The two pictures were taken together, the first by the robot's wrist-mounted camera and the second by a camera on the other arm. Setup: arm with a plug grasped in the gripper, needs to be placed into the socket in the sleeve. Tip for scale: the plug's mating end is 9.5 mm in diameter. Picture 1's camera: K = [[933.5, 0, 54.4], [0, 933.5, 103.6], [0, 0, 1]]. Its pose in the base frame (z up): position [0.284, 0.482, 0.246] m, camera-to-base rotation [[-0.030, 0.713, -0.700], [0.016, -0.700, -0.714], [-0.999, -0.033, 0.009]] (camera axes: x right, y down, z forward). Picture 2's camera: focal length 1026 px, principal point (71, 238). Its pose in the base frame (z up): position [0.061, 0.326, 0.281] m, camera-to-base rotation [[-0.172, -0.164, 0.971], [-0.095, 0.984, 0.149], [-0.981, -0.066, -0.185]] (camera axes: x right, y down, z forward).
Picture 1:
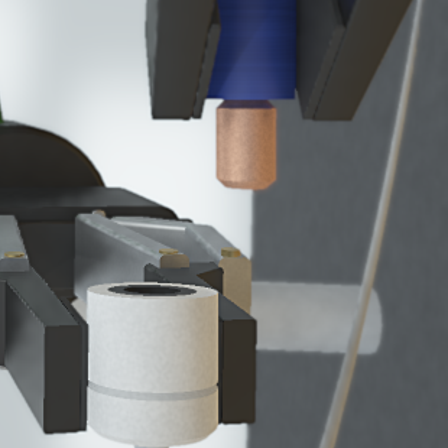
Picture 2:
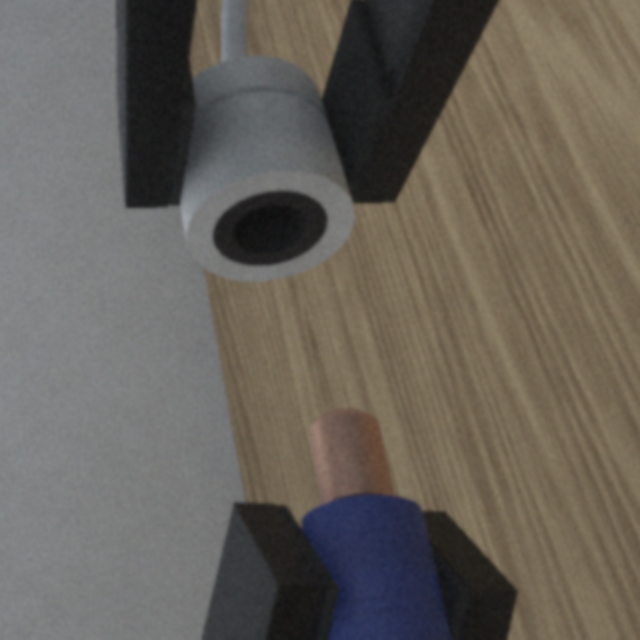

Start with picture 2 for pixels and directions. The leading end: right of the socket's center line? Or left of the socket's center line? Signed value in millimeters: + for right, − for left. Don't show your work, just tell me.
3.5

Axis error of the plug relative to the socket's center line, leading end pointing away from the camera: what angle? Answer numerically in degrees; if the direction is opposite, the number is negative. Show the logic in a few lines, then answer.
If it were straight, the plug would be seen about 61° from end-on
It's seen about 66° from end-on
Its tail end leans 66 - 61 = 5° away from the camera, so its leading end points towards the camera
Answer: -5

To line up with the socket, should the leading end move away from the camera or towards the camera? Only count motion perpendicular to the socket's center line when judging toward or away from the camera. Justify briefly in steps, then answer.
Picture 2: leading end at (342, 418), socket at (269, 229)
Picture 1: leading end at (245, 187), socket at (152, 290)
Let g be the gap along the axis, d the offset away from picture 2's camera, and s the offset to the right in picture 2
s ≈ 3.5 mm
In picture 2 it looks 27.6 mm out along the axis: 0.77 g + 0.63 d - 0.01 s = 27.6
In picture 1 it looks 16.3 mm out along the axis: 0.99 g - 0.1 d + 0.07 s = 16.3
Solving: g = 18.4 mm, d = 21.4 mm
Answer: Towards
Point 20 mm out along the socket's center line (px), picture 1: (152, 176)
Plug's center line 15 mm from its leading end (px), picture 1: (245, 92)
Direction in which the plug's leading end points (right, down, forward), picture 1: [0.00, 1.00, 0.02]
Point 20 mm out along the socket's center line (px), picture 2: (298, 352)
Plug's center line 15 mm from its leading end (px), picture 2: (362, 524)
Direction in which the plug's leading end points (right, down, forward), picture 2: [-0.02, -0.81, 0.58]
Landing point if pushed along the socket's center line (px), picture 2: (315, 311)
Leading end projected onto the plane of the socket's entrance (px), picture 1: (245, 305)
